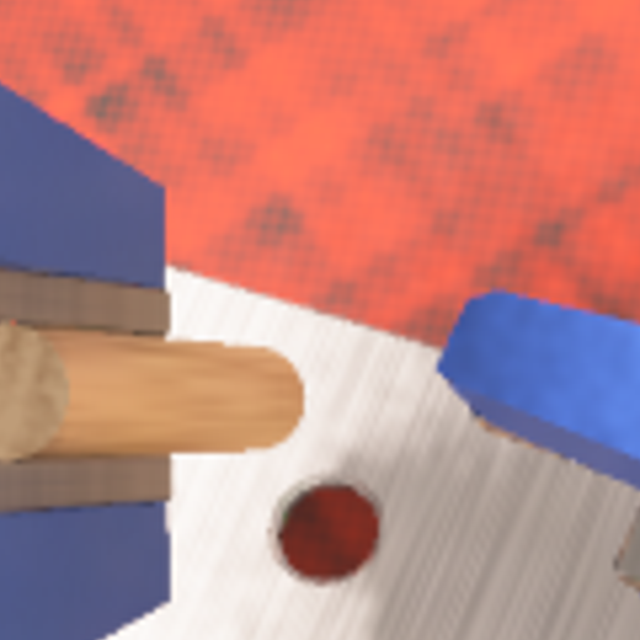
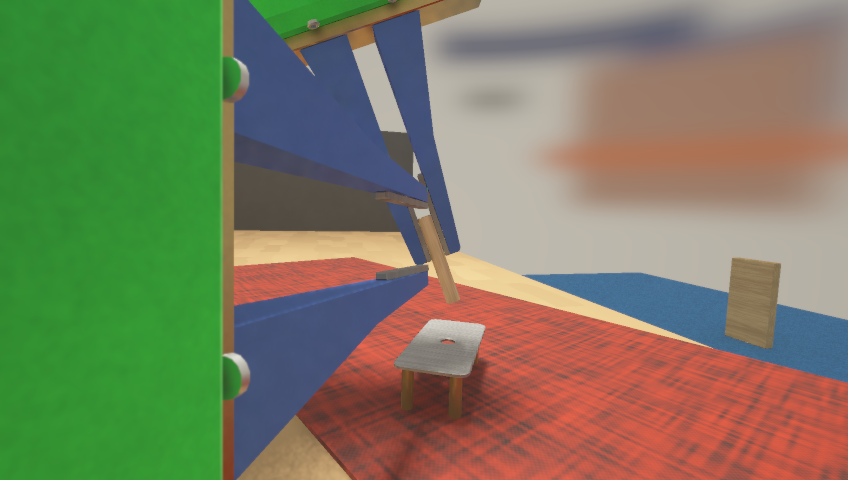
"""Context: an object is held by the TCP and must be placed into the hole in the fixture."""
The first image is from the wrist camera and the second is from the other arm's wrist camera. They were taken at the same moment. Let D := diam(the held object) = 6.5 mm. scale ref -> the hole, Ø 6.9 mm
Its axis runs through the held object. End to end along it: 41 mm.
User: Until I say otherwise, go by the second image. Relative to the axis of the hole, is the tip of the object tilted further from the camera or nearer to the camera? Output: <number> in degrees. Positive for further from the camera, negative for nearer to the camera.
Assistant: +2.5

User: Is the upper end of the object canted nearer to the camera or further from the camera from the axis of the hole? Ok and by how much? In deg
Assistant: 2.5° nearer

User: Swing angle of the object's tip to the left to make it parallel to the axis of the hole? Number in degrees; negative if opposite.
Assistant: +20.8

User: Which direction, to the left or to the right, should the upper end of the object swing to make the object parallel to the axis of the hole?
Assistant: Right
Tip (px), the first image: [254, 398]
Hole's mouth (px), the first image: [326, 528]
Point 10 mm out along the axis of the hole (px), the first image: [288, 477]
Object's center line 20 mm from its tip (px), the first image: [149, 395]
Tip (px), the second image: [453, 300]
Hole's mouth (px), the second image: [447, 340]
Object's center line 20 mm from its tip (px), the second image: [439, 260]
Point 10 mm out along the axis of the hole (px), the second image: [448, 319]
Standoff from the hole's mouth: 19.0 mm
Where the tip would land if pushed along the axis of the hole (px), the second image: [451, 340]
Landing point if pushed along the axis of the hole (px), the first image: [328, 501]

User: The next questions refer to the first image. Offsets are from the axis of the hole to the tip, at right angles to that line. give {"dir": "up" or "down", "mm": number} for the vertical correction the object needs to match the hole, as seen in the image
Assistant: {"dir": "down", "mm": 1.9}

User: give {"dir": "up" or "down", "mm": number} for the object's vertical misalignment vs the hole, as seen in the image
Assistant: {"dir": "up", "mm": 1.9}
